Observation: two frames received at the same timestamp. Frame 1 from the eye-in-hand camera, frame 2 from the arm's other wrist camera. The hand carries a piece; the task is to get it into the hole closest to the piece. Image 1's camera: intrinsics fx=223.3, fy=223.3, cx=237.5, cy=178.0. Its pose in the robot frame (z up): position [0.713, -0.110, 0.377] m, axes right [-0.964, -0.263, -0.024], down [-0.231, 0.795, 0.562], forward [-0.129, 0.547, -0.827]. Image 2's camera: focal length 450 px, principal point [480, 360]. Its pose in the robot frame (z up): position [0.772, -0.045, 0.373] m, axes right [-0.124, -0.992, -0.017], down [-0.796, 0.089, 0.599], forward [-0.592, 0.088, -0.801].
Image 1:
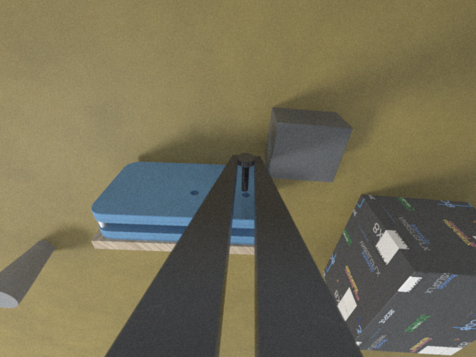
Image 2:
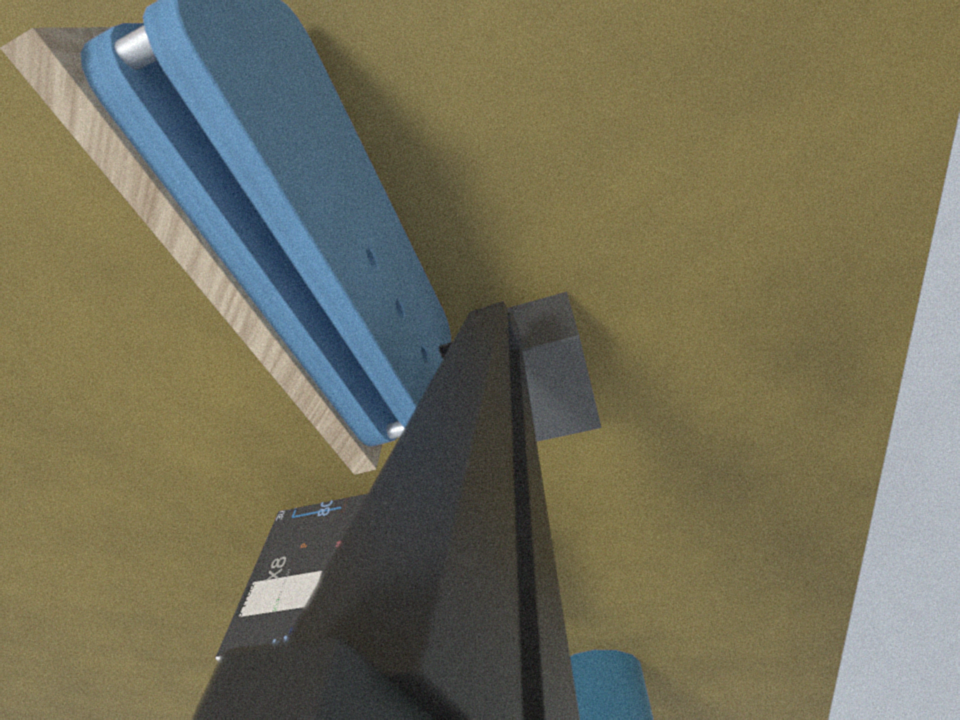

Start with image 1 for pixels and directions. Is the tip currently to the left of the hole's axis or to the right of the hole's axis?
left

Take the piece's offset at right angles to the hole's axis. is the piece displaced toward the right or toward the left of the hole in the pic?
toward the left

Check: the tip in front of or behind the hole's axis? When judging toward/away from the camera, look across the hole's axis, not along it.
in front

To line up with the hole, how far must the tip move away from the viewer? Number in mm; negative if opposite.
4.1
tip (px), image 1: [244, 189]
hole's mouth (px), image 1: [246, 194]
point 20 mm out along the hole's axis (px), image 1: [247, 171]
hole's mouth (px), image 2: [425, 353]
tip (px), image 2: [441, 352]
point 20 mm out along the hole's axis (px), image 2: [479, 337]
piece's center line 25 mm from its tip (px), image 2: [512, 331]
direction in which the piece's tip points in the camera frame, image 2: [-0.93, 0.26, 0.25]
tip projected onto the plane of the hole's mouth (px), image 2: [422, 357]
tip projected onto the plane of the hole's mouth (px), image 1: [244, 197]
